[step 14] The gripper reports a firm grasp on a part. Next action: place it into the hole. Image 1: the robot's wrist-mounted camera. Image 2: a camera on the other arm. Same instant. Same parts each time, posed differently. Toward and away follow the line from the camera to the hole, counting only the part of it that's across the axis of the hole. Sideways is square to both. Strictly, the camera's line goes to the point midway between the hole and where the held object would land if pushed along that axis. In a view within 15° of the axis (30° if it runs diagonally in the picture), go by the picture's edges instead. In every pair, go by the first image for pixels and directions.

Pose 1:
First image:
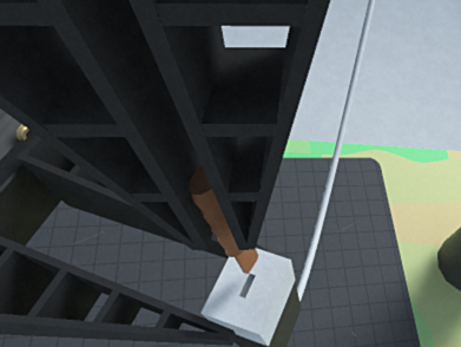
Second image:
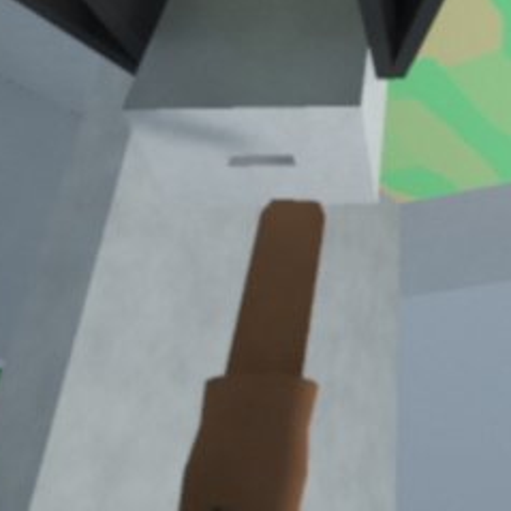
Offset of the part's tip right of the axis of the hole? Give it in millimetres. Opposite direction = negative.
+2.8
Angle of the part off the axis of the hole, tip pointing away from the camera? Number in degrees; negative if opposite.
-1
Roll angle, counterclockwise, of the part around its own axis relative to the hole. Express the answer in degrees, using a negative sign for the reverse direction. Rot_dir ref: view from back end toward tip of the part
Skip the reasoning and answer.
-8
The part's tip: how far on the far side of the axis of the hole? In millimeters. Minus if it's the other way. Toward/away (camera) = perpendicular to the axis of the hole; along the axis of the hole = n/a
+2.1
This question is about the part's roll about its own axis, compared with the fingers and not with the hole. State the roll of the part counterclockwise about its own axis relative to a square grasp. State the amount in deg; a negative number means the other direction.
-28

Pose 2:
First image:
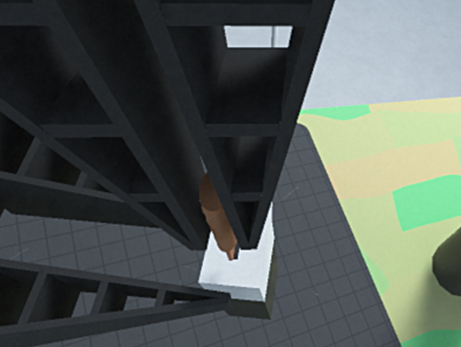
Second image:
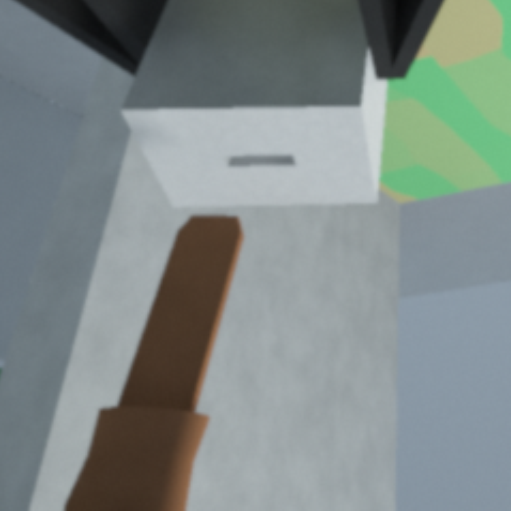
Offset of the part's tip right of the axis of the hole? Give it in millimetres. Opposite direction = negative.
-1.1
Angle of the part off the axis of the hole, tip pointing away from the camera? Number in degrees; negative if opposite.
+6
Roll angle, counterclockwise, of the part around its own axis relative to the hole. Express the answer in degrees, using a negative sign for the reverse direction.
+4
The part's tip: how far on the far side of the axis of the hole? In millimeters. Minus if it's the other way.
-2.1
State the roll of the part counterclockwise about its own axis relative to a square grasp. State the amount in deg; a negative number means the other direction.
-2
